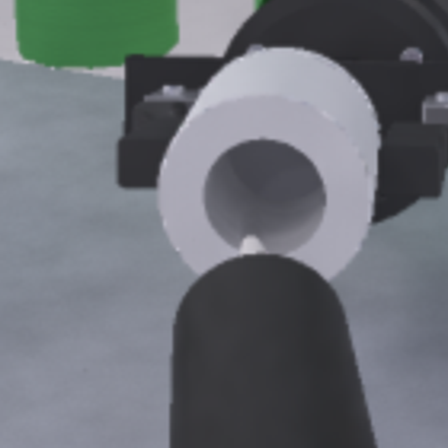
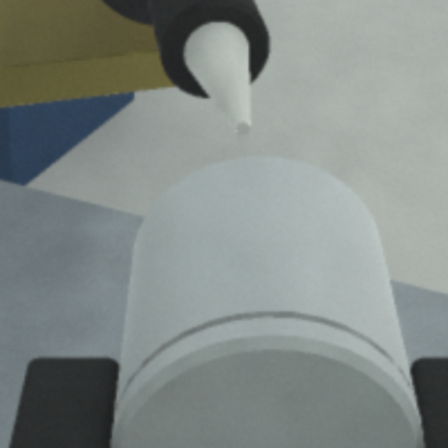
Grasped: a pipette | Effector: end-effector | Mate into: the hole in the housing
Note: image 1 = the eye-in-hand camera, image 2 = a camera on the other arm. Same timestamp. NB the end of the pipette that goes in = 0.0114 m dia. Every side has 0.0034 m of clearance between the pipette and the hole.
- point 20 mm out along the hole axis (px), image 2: (253, 172)
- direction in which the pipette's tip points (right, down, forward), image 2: [0.19, 0.34, -0.92]
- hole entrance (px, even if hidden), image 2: (257, 260)
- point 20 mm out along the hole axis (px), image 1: (248, 243)
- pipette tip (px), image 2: (243, 129)

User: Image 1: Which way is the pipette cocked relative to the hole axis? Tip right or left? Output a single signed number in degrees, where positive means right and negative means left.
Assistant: -9

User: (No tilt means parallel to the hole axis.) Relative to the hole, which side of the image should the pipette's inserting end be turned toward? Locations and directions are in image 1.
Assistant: Right
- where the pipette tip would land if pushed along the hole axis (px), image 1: (273, 181)

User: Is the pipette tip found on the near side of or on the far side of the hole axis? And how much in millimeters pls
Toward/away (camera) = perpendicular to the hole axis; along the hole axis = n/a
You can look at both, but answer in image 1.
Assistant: 3 mm to the near side

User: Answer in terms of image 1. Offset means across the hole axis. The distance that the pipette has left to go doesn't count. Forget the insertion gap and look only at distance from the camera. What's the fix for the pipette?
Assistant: Move it away from the camera.
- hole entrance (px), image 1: (264, 198)
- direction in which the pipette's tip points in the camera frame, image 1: [-0.04, -0.18, 0.98]
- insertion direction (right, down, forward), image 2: [0.04, 0.37, -0.93]
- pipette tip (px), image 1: (251, 244)
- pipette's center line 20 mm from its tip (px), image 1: (257, 306)
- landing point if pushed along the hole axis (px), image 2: (247, 243)
